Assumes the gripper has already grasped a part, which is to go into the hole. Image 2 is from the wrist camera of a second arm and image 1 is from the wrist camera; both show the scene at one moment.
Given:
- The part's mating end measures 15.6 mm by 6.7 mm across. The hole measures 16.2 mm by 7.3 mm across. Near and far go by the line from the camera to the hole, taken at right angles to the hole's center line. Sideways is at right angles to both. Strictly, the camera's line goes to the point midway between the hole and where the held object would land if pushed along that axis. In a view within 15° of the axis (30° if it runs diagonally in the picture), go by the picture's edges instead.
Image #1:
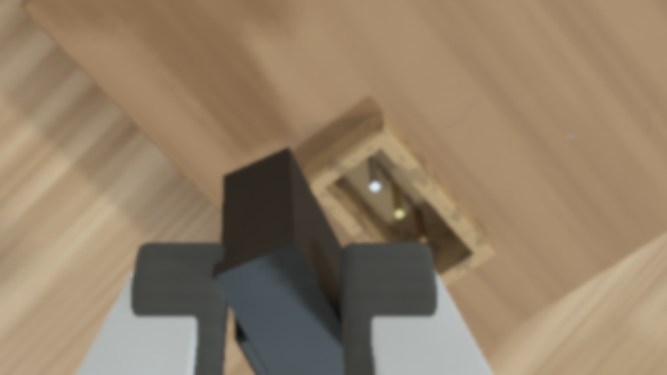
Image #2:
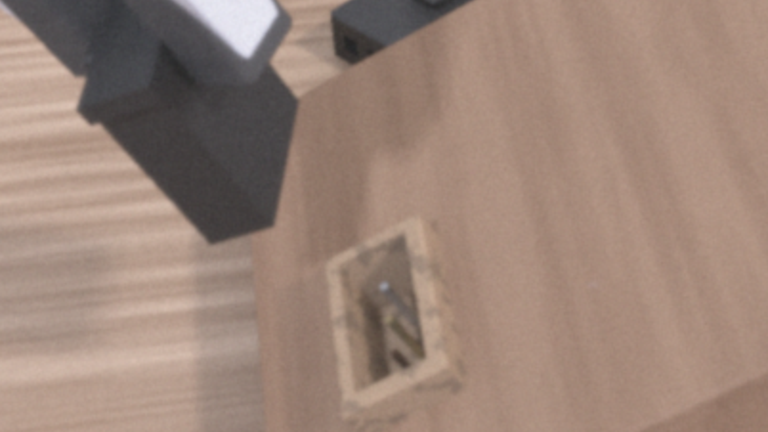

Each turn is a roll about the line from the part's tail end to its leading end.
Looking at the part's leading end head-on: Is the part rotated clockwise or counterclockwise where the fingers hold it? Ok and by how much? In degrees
25° clockwise
